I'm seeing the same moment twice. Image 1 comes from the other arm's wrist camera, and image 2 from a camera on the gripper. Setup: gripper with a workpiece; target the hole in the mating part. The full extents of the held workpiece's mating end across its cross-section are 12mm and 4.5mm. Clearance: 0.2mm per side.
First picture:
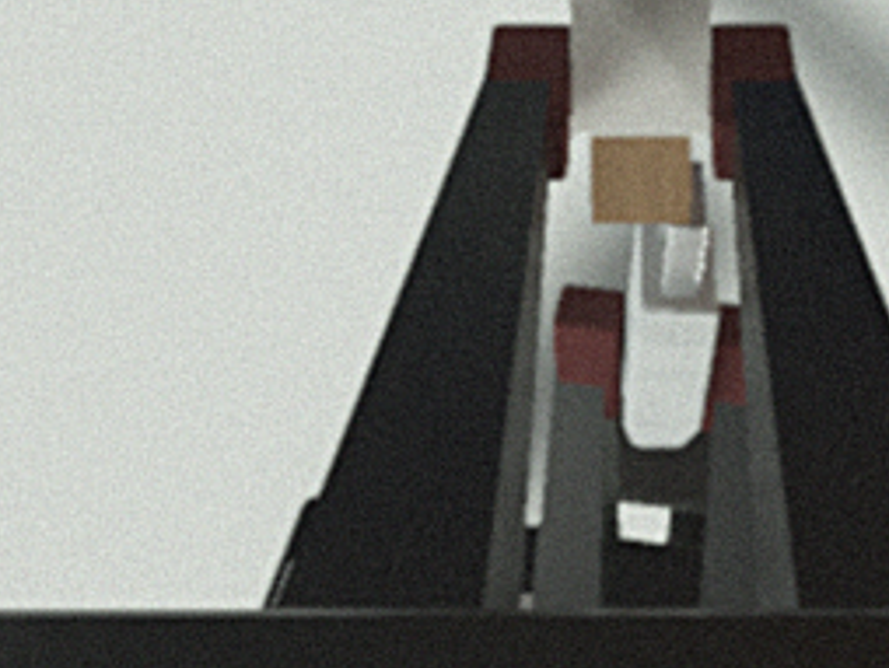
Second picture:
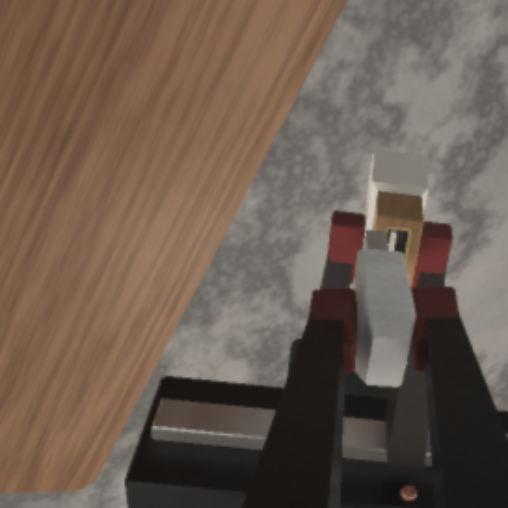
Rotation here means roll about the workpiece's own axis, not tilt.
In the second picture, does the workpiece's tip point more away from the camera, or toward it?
Away

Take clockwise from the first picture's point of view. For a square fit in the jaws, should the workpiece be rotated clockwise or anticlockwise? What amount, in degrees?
Clockwise, 9 deg
